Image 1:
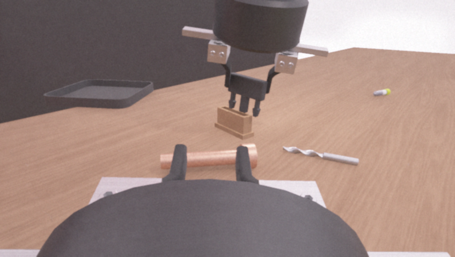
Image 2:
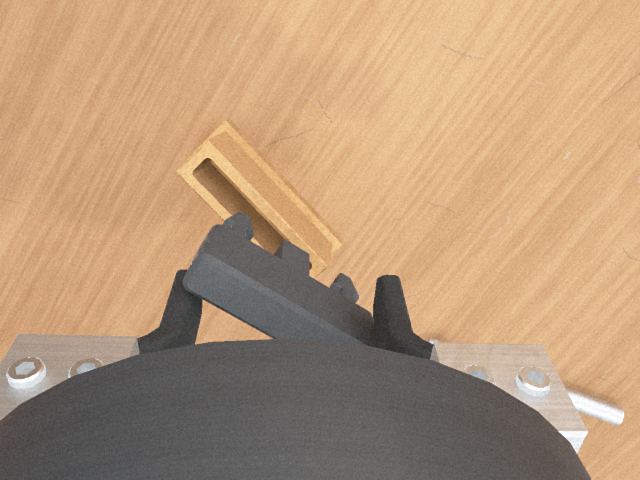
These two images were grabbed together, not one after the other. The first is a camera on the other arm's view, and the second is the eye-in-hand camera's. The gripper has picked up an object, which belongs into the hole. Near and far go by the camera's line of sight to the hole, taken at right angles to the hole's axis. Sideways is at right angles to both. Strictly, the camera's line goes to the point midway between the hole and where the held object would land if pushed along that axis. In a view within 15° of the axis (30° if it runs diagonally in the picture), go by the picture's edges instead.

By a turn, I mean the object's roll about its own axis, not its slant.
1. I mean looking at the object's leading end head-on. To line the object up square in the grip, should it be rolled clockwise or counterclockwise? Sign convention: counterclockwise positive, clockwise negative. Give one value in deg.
-31
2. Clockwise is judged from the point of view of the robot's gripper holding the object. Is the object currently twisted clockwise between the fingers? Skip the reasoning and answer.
Yes
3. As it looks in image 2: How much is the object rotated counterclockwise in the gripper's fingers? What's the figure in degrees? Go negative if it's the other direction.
-31
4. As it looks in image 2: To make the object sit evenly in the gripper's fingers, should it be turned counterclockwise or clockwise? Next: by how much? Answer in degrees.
31 deg counterclockwise
